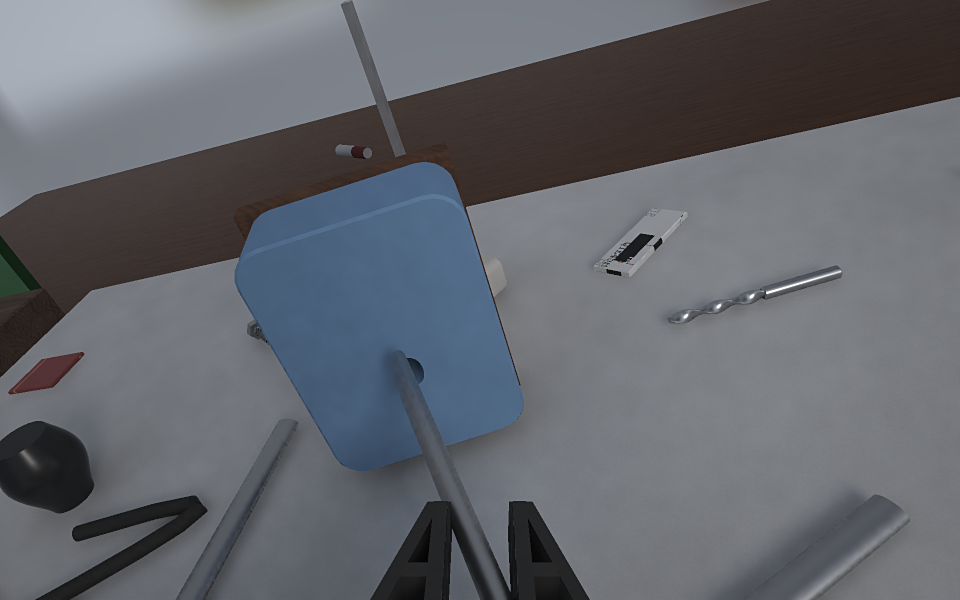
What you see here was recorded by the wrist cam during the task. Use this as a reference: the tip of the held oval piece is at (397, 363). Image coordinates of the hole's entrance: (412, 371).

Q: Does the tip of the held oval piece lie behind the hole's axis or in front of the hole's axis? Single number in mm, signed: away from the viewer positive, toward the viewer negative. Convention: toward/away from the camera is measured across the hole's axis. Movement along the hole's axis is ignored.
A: -10
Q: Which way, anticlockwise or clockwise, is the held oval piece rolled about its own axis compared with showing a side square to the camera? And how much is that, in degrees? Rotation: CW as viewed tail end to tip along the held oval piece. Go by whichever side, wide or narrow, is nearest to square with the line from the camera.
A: 14° clockwise
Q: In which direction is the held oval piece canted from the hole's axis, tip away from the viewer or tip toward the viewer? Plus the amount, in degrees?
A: 2° toward
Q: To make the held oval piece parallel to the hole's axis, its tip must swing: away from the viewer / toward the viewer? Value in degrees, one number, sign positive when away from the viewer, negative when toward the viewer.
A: 2
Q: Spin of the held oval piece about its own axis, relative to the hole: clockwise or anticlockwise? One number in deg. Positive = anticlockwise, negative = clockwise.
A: -15
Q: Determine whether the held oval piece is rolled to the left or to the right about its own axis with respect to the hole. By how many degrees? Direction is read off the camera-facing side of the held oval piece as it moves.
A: 15° right
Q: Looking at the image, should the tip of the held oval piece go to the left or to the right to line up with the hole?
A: Right
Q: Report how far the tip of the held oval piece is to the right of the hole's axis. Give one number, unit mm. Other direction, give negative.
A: -4
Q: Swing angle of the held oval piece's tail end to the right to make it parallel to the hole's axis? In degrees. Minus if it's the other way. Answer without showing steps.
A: -11
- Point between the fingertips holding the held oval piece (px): (479, 518)
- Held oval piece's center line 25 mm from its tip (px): (420, 418)
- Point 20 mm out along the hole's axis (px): (416, 413)
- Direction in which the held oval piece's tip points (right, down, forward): [-0.35, -0.51, 0.78]
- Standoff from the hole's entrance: 8 mm
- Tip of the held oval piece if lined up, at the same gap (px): (413, 386)
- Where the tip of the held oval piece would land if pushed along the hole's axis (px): (396, 348)
